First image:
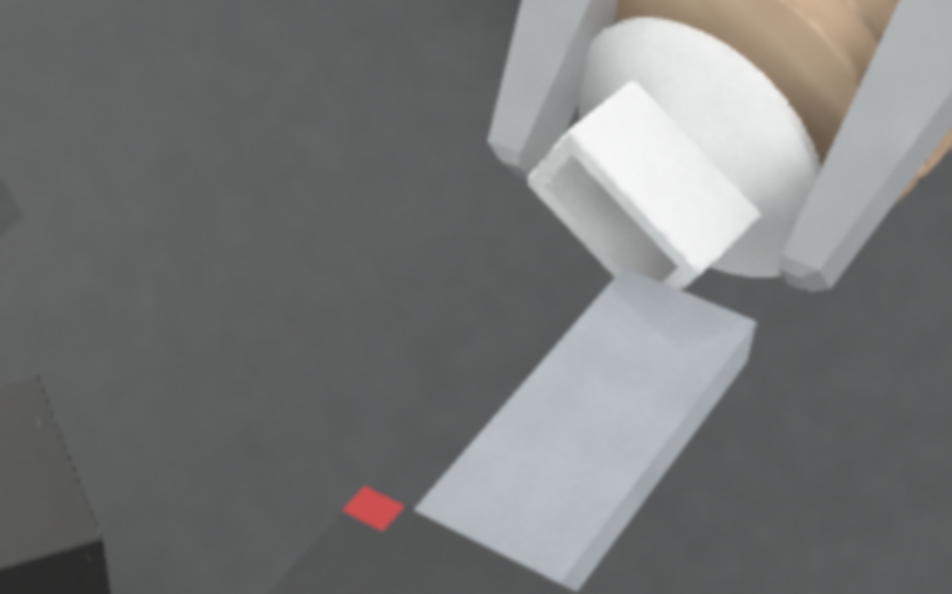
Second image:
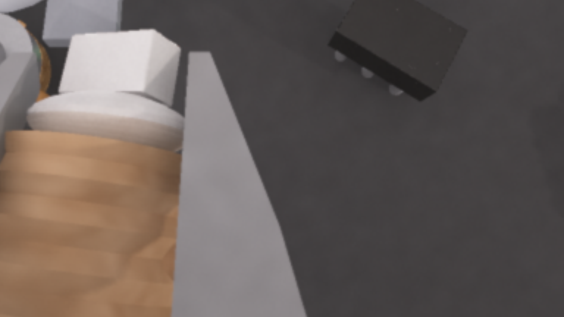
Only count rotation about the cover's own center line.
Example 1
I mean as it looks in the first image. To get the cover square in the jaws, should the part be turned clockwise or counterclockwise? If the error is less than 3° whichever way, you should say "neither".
Counterclockwise

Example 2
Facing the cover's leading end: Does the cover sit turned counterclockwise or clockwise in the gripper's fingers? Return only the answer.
Clockwise

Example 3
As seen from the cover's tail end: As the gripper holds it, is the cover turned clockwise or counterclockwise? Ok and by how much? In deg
28° counterclockwise

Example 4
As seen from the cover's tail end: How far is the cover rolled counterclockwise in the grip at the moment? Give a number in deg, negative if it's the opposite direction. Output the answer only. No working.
28
